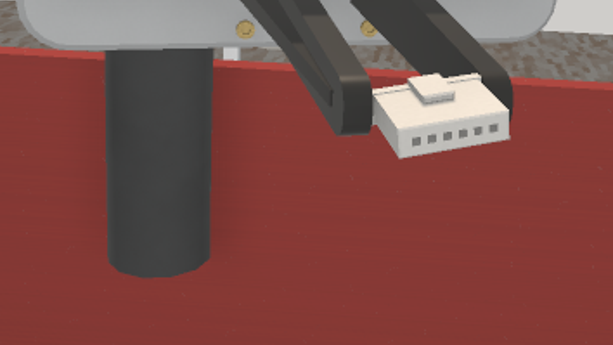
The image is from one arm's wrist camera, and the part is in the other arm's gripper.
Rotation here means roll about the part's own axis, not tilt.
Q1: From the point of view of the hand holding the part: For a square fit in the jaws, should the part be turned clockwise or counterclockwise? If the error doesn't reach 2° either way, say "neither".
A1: counterclockwise
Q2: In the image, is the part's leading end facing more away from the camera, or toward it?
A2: toward
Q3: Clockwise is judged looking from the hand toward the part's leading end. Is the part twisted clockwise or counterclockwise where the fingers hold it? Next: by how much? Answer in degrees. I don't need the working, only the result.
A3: clockwise, 7°
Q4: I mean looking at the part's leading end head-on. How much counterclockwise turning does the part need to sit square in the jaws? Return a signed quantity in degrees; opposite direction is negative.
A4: -7
